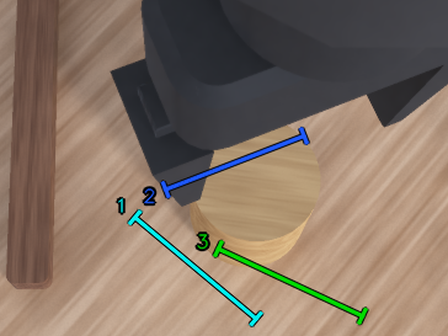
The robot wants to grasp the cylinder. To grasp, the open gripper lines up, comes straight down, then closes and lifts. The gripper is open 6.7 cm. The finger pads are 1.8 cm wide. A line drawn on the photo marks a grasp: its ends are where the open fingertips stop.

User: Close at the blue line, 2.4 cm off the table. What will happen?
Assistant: It's held firmly, and lifts cleanly.
